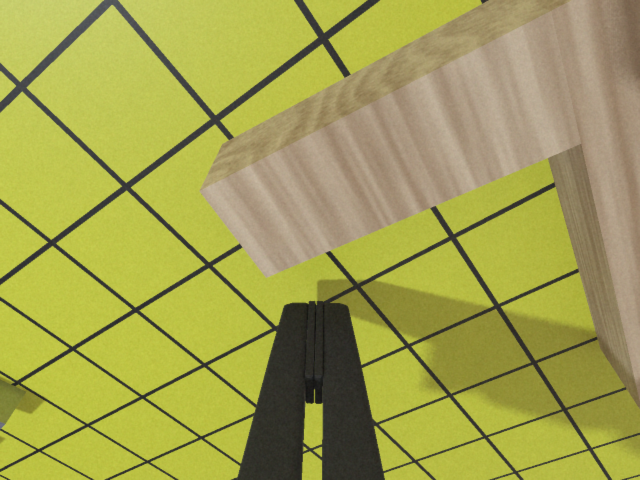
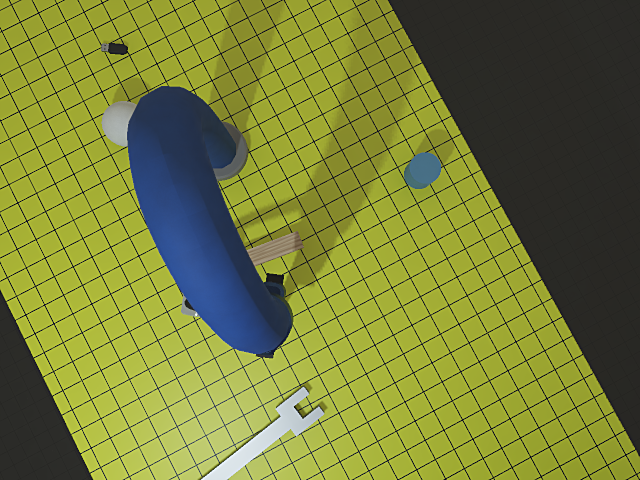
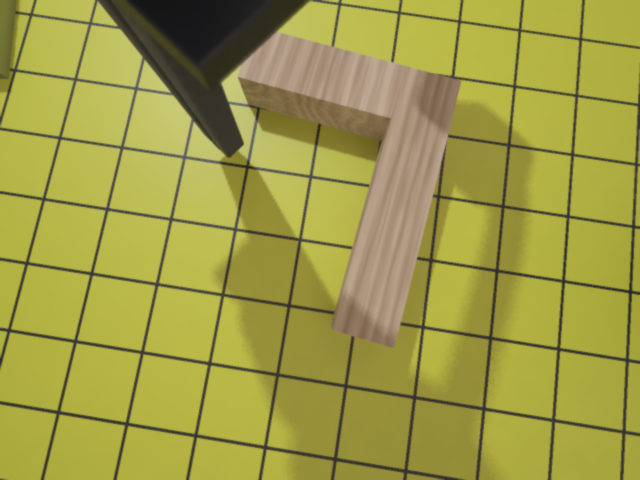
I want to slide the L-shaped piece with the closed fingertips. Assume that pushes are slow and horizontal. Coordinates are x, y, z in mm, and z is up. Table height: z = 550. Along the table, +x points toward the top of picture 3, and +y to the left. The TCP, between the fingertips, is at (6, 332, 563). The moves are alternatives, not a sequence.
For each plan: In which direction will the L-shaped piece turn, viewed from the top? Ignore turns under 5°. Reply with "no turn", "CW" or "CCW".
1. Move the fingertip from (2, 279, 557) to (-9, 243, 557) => no turn
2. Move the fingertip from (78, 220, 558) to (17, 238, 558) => CW
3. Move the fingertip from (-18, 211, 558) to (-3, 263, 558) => no turn
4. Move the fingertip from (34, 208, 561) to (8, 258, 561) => CCW
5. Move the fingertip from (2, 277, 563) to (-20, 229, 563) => no turn
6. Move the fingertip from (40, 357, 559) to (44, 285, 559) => CW
